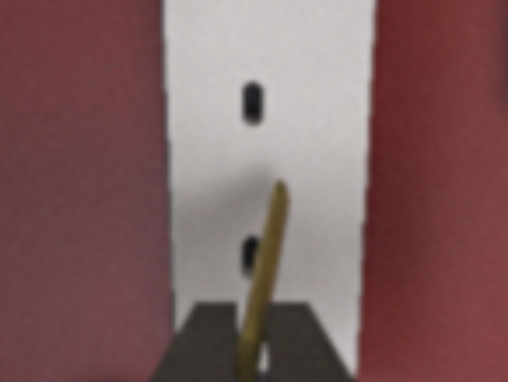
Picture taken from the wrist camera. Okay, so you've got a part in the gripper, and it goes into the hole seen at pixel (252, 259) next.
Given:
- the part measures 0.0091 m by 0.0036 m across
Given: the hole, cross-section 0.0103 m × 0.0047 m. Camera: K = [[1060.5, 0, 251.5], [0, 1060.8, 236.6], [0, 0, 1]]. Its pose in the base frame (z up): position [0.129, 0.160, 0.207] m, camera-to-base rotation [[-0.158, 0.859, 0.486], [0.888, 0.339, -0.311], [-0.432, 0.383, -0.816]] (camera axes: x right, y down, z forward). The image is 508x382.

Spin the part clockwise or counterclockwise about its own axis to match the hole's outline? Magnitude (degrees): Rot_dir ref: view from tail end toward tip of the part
0°
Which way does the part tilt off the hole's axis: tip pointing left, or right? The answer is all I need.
right
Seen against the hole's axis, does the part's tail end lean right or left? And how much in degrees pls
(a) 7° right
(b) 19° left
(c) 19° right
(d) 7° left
d
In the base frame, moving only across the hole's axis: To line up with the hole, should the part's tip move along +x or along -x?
+x
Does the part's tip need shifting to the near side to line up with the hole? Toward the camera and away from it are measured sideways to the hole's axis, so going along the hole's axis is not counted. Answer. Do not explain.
no
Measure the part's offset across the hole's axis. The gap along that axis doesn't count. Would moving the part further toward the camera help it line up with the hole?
No
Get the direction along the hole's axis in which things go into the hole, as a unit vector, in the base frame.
[0.08, -0.43, -0.90]
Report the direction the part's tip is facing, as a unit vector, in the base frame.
[0.06, -0.33, -0.94]
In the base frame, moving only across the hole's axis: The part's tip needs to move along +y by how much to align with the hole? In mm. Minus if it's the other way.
-1.3
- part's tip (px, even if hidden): (280, 201)
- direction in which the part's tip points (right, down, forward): [0.10, -0.42, 0.90]
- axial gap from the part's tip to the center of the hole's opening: 11.7 mm
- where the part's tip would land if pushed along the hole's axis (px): (278, 177)
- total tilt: 7°
